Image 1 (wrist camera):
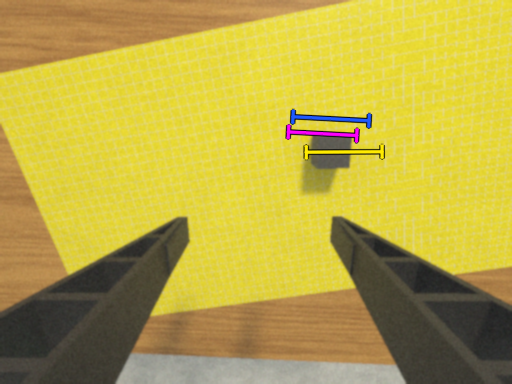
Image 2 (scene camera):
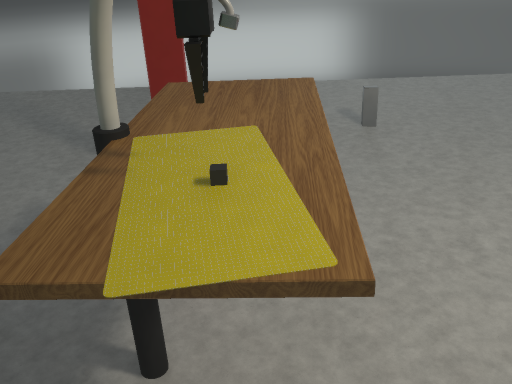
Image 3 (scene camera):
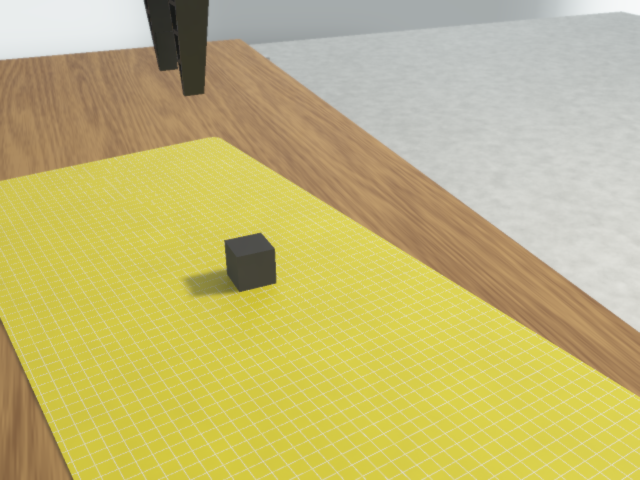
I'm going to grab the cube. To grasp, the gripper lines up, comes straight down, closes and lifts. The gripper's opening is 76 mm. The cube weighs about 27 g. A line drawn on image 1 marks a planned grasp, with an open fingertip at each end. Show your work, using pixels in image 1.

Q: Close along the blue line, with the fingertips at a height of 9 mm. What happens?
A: Open fingertips: [293, 116] and [369, 120]
Way in: clear.
Between the pads: nothing. They close 7 mm to the side of it.
Answer: The fingers miss it, and close on air.
